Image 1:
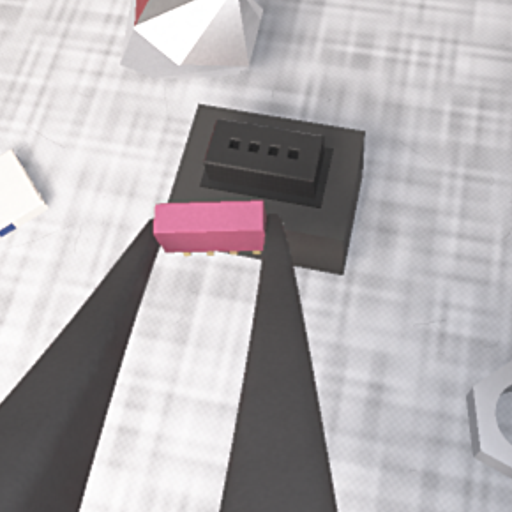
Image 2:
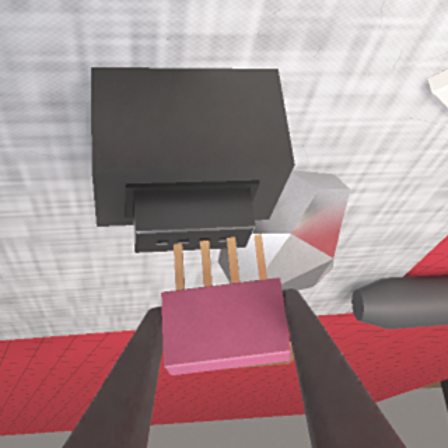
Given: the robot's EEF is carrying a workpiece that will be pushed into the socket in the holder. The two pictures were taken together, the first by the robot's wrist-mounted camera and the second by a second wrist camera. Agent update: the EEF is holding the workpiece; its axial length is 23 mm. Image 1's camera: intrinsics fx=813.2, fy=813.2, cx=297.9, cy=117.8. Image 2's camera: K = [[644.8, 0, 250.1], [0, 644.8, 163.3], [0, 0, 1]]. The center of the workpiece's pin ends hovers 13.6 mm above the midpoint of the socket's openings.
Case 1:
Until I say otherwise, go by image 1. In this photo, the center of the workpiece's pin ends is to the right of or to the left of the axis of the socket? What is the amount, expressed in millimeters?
15.4 mm left
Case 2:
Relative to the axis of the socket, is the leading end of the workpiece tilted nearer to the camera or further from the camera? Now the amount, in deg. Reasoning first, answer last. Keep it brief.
Leading end at [222, 252]
20 mm back along its center line: [210, 221]
If it were straight, that would be at [209, 217]
The difference has a component of 3.8 px nearer to the camera
At about 4.67 px/mm, that's 3.8 / 4.67 = 0.8 mm
Its back end leans asin(0.8 / 20) = 2° that way, so its leading end points further from the camera
Answer: 2° further
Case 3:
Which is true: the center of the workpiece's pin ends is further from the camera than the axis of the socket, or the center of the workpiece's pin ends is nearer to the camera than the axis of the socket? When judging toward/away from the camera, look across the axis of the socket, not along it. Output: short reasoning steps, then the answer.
Image 1: leading end at [222, 252], socket at [263, 148]
Image 2: leading end at [218, 240], socket at [194, 241]
Let g be the gap along the axis, d the offset away from image 1's camera, and s the offset to the right in image 1
s ≈ -15.4 mm
In image 1 it looks -20.7 mm out along the axis: 0.46 g + 0.89 d + 0.07 s = -20.7
In image 2 it looks 0.4 mm out along the axis: 0.93 g + 0.35 d + 0.13 s = 0.4
Solving: g = 13.5 mm, d = -29.0 mm
Answer: nearer
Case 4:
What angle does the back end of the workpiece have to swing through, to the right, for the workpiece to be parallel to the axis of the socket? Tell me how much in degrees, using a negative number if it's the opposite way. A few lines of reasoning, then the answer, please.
Leading end at [222, 252]
20 mm back along its center line: [210, 221]
If it were straight, that would be at [209, 217]
The difference has a component of 0.0 px to the right
At about 5.1 px/mm, that's 0.0 / 5.1 = 0.0 mm
Its back end leans asin(0.0 / 20) = 0° that way
Answer: 0
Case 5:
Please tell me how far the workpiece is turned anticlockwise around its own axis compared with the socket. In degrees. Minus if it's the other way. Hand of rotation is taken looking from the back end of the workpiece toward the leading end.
13
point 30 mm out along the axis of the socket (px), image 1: [252, 87]
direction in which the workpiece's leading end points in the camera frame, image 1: [0.04, 0.45, 0.89]
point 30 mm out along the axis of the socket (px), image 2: [204, 367]
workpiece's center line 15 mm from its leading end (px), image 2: [224, 318]
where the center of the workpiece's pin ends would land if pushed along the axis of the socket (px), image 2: [211, 177]
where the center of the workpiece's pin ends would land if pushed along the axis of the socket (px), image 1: [230, 271]
